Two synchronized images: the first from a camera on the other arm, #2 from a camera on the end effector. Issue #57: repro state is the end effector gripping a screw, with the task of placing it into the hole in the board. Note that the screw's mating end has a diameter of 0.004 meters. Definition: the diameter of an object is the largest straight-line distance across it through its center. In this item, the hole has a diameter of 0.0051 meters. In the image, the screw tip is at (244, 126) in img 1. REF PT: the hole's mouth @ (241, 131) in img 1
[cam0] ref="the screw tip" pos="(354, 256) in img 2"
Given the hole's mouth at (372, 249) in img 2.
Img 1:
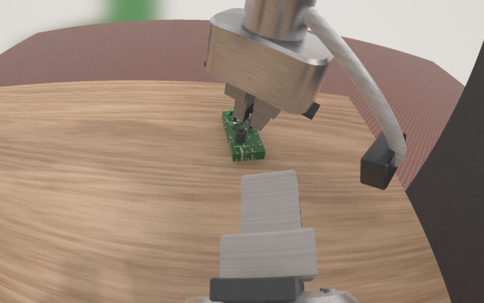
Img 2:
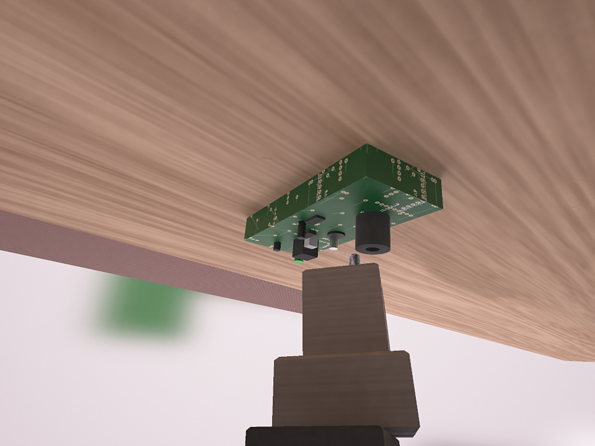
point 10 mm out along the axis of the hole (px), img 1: (241, 123)
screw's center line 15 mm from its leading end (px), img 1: (250, 118)
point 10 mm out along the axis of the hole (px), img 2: (372, 276)
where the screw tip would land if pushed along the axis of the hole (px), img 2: (354, 249)
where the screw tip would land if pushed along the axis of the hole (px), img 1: (244, 128)
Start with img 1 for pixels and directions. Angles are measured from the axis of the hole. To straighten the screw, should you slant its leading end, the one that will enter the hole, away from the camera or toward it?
toward
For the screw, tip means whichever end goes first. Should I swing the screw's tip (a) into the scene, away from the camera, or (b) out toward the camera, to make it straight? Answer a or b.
b
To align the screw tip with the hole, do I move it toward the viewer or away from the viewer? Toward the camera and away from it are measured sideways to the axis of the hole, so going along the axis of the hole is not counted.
toward
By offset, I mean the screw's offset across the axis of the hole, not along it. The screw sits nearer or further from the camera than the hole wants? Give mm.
Further, 5.4 mm.
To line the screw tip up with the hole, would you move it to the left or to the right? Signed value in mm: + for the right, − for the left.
-3.5
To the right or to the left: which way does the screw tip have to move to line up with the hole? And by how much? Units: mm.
left, 3.5 mm
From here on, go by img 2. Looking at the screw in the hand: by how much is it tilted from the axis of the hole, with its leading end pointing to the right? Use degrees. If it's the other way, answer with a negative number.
-1
